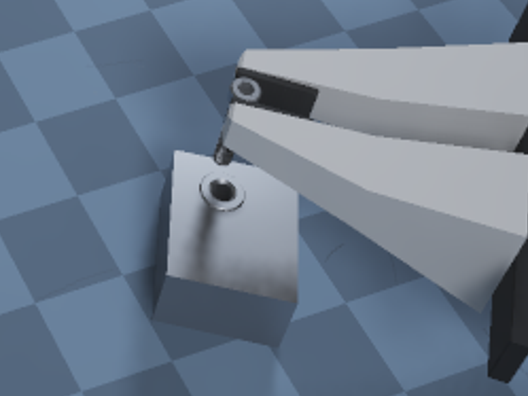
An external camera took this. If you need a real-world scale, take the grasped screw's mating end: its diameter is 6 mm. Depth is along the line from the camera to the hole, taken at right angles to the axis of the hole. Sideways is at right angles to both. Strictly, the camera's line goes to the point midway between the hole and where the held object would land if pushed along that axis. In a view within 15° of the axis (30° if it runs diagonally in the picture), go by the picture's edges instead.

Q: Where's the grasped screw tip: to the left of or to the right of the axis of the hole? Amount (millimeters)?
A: Left, 3.3 mm
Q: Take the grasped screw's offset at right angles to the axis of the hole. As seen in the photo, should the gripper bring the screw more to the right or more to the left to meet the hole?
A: It should bring it more to the right.
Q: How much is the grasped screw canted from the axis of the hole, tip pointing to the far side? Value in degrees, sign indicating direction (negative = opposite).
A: 3
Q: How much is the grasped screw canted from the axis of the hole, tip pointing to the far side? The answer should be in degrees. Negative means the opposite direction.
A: 3
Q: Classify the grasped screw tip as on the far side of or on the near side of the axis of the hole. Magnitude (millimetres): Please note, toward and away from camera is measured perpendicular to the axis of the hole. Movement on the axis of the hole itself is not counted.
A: Far side, 5.2 mm
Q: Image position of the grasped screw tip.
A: [221, 159]
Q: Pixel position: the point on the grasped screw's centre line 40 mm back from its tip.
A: [246, 88]
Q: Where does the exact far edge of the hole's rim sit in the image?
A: [225, 182]
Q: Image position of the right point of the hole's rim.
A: [233, 194]
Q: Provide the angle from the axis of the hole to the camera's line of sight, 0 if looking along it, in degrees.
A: 36 deg
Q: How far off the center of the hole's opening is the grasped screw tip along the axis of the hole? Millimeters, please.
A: 8.5 mm
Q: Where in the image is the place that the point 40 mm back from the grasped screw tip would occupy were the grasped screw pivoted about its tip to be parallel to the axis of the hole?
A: [247, 83]
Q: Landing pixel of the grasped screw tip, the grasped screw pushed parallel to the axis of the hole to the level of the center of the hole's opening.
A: [216, 174]
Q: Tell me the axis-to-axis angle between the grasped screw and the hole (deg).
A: 3 deg
